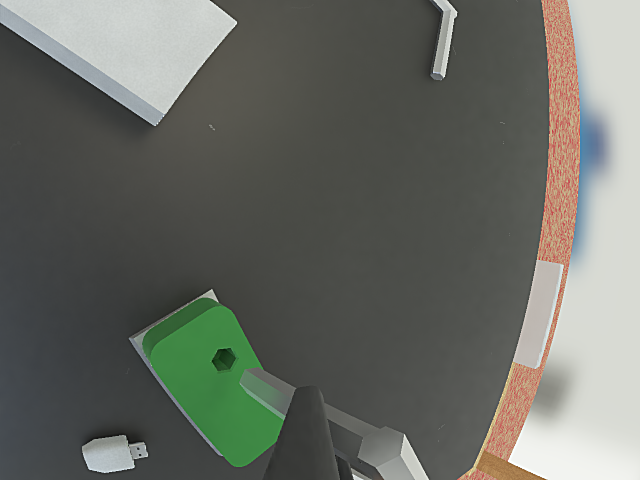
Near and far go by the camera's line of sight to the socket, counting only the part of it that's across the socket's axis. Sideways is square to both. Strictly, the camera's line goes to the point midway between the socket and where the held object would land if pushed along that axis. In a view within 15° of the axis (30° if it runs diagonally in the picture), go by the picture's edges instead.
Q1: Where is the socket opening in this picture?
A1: (224,360)
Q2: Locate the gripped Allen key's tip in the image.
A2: (251,379)
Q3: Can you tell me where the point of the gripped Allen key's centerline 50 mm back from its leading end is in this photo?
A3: (355,441)
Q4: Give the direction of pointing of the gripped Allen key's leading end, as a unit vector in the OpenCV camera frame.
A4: [-0.59, 0.07, 0.81]
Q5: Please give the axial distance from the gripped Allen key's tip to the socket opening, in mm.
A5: 17.4 mm
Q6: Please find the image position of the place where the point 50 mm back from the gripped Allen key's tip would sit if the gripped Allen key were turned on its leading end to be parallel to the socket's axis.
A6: (366,461)
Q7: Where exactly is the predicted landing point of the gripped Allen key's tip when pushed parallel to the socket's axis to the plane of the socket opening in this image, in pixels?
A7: (228,359)
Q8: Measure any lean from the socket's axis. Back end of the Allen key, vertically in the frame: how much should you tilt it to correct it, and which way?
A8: 3°, down
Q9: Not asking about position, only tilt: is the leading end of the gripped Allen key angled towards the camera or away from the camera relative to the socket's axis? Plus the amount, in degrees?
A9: Away, 10 degrees
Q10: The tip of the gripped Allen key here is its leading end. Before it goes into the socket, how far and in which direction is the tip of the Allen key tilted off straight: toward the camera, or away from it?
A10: 10° away from the camera
